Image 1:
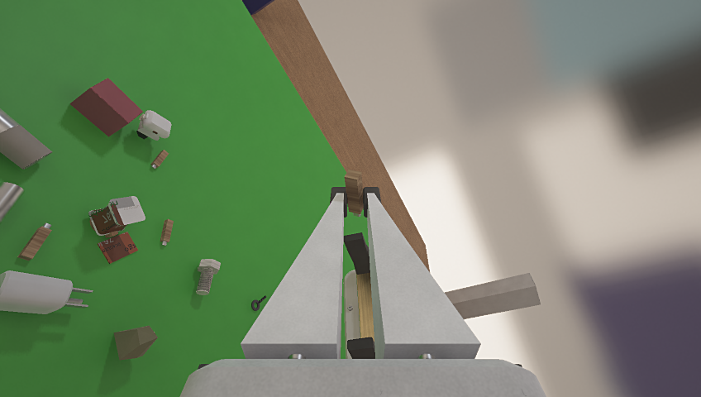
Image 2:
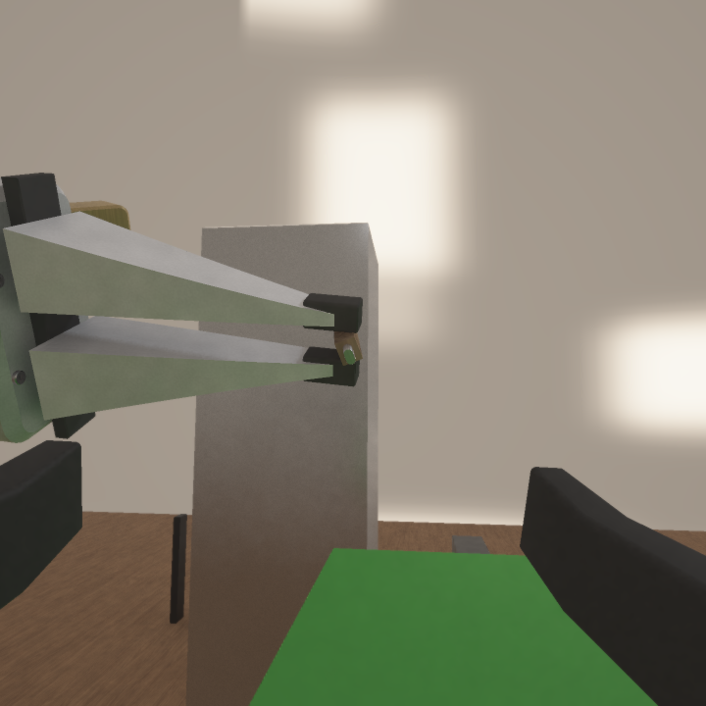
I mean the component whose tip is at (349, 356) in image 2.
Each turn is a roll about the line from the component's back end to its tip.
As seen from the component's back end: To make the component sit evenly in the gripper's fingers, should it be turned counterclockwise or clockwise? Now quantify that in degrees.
Counterclockwise, 23°
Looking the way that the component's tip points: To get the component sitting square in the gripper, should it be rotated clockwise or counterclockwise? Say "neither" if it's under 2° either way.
Counterclockwise
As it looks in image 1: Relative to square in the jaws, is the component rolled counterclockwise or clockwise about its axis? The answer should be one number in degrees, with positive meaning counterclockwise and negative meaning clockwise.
-23
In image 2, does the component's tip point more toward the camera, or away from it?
Toward
